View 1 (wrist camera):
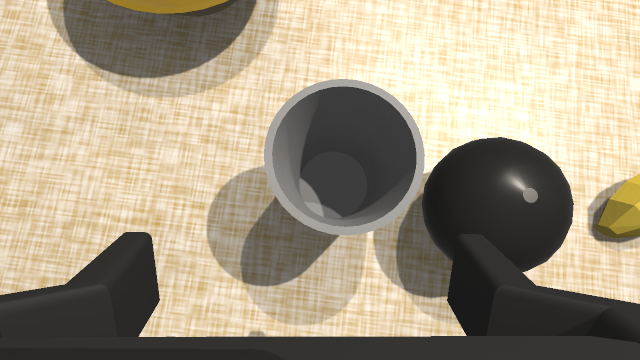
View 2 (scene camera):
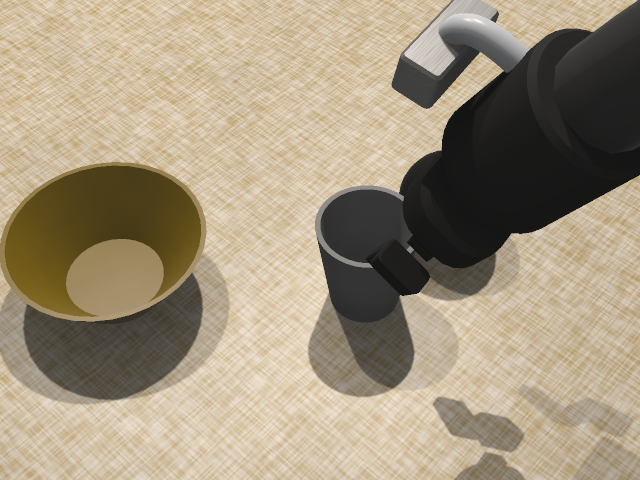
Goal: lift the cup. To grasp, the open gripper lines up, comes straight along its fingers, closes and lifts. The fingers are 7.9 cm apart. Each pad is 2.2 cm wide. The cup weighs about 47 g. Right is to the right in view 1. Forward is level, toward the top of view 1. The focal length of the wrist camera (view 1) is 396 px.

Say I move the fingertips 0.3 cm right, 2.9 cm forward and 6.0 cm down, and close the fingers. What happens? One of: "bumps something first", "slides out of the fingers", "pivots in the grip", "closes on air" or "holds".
bumps something first
